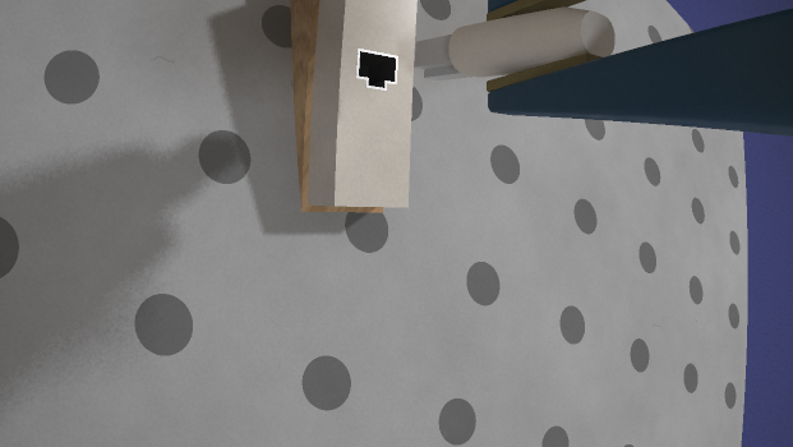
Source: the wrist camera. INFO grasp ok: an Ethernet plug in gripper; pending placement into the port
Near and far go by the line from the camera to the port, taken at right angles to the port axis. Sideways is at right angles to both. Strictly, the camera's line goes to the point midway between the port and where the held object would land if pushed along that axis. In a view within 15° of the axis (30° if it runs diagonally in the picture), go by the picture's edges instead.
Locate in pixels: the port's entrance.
[377, 66]
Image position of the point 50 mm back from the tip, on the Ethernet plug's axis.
[589, 35]
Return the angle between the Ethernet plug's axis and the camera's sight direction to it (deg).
38 degrees
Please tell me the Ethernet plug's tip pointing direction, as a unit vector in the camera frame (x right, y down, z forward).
[-0.68, -0.11, 0.72]
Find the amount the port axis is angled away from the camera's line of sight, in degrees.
34 degrees
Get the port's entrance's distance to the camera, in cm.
17.1 cm
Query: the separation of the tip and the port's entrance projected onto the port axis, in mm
21.2 mm
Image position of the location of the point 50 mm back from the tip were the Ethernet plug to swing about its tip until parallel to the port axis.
[589, 20]
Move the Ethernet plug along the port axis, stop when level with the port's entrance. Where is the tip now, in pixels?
[386, 71]
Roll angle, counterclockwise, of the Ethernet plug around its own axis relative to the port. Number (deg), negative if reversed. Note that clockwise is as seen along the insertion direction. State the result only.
0
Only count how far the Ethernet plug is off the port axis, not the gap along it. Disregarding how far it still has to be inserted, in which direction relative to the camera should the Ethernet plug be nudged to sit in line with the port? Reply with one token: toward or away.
toward
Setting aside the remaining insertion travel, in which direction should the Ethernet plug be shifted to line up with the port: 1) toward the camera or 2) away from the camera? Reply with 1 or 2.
1
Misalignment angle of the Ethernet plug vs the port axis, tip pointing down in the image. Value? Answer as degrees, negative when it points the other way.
-3
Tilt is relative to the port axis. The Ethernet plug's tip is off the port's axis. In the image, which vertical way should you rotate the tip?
Down
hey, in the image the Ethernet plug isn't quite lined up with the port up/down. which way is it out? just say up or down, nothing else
down
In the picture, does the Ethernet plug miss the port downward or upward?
It misses downward in the picture.
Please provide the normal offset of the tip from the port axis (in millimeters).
3.2 mm
